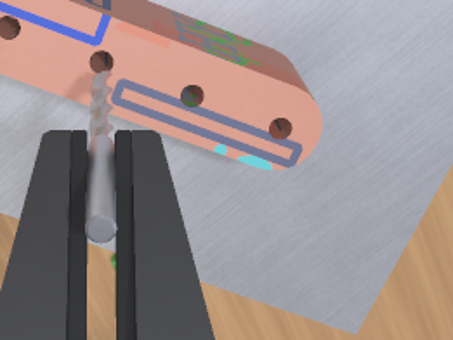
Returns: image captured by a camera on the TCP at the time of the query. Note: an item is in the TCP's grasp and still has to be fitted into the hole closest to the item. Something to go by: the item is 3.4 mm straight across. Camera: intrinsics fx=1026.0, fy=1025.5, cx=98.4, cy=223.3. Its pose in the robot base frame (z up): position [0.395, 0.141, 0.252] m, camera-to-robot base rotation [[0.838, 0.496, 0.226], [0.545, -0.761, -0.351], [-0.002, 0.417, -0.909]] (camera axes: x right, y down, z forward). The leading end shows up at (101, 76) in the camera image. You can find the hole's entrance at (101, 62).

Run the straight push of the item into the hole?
Yes. It's lined up and straight, so push it straight in.
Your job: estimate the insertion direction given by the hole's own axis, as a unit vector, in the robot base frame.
[0.00, 0.00, -1.00]
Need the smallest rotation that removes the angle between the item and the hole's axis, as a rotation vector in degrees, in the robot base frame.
[0, 0, 0]
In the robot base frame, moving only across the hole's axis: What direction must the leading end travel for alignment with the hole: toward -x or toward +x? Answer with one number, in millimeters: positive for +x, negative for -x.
-0.1
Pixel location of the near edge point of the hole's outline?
(101, 50)
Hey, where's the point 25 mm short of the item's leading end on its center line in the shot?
(101, 129)
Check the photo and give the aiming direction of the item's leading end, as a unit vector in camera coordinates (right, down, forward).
[0.00, -0.41, 0.91]
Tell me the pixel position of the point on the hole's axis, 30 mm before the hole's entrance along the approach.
(101, 121)
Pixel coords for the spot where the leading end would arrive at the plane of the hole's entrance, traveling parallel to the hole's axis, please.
(101, 62)
